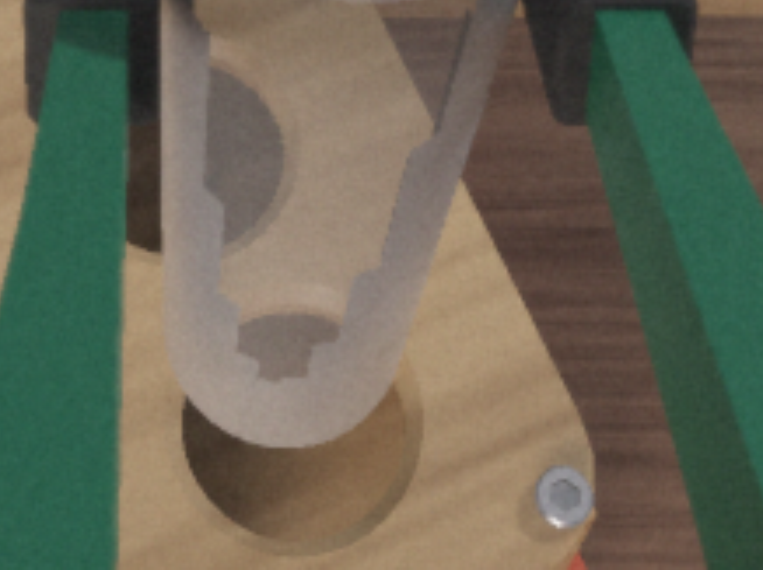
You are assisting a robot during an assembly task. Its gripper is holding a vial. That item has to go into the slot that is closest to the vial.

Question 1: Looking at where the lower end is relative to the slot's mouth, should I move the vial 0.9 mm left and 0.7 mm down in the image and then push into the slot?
No. That move goes the wrong way. Swing the vial's rear end 3° left, pivoting on its lower end. Move the vial 0.9 mm right and 0.7 mm down in the image. Then push it straight in.
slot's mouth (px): (292, 414)
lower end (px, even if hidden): (282, 322)
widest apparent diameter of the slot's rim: 240 px
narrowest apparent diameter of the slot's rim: 225 px
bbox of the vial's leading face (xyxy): [174, 214, 390, 437]

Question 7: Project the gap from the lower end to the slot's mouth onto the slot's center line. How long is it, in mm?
Can't tell exactly when looking along the axis: about 23 to 48 mm. A look from the side would settle it.
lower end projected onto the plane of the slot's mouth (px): (283, 408)
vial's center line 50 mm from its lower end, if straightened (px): (280, 127)
